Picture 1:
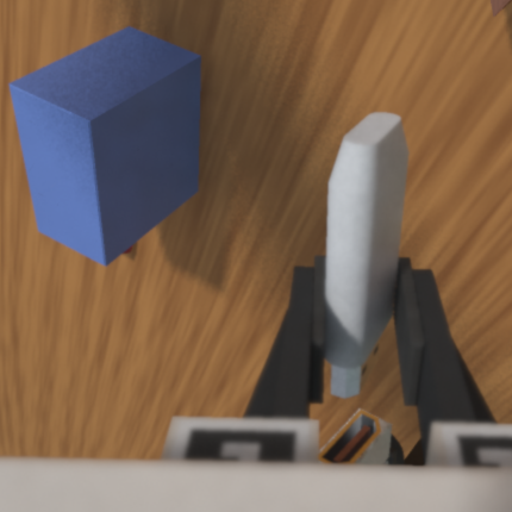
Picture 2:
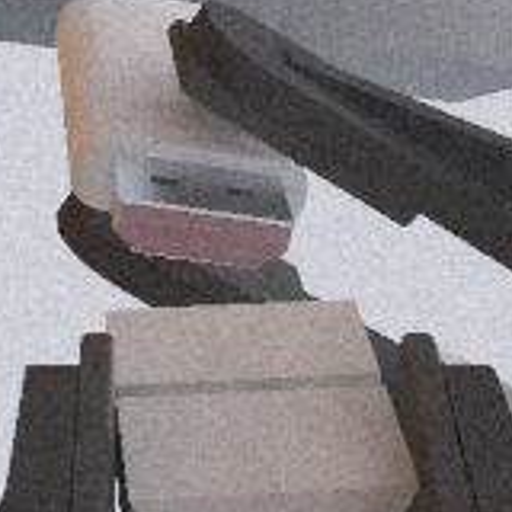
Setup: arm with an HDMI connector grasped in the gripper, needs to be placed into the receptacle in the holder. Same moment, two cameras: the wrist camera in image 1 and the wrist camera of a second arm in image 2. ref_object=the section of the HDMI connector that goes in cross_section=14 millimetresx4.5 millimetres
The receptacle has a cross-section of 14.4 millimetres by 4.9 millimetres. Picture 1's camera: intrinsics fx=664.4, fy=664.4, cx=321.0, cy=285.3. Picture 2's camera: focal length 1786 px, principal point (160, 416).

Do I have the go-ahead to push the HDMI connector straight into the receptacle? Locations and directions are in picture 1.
Not yet. Roll the HDMI connector 12 deg clockwise, as seen from its tail end. Then push it straight in.
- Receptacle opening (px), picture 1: (352, 440)
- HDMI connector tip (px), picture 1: (357, 374)
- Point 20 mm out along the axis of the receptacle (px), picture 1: (357, 361)
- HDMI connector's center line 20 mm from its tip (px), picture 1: (363, 283)
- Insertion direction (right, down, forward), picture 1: [-0.02, 0.83, 0.55]
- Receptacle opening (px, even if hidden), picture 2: (229, 349)
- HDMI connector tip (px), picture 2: (202, 237)
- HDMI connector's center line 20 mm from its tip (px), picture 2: (178, 131)
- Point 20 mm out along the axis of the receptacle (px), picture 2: (199, 218)
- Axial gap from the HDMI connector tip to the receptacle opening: 16.9 mm
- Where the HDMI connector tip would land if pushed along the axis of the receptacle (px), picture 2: (227, 350)
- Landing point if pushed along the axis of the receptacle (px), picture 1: (353, 439)
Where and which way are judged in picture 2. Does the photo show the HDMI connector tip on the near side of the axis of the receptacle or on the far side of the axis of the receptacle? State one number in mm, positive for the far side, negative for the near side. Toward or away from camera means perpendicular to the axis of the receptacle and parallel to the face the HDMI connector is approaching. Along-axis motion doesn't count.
0.0
